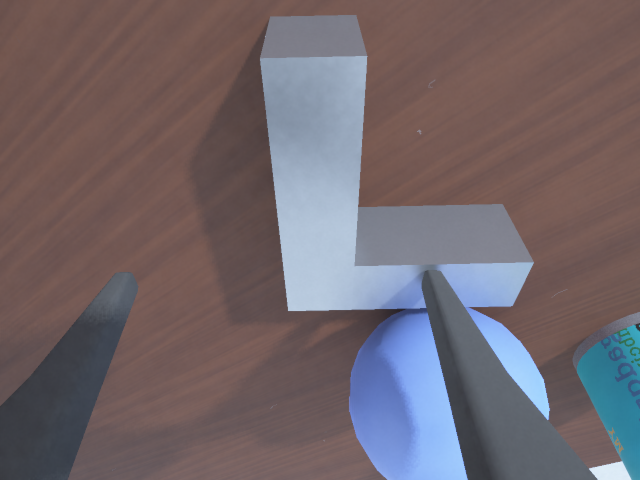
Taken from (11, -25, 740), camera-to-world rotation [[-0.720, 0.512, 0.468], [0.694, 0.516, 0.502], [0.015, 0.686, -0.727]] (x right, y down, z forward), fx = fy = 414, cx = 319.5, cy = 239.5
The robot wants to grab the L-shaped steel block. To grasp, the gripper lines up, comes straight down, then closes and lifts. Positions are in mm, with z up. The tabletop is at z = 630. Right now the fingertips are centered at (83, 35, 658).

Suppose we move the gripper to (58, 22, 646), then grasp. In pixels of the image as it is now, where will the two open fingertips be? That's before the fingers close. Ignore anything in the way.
(155, 182) and (466, 181)

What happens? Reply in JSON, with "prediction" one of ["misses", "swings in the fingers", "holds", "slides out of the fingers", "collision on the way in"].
{"prediction": "holds"}

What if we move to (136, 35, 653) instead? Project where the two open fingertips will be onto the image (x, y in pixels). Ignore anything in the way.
(66, 335) and (301, 333)

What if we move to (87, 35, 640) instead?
(147, 243) and (404, 242)

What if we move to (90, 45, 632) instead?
(173, 247) and (410, 245)

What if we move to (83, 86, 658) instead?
(266, 346) and (503, 344)

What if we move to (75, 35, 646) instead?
(161, 238) and (439, 236)

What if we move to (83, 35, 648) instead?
(145, 256) and (416, 254)
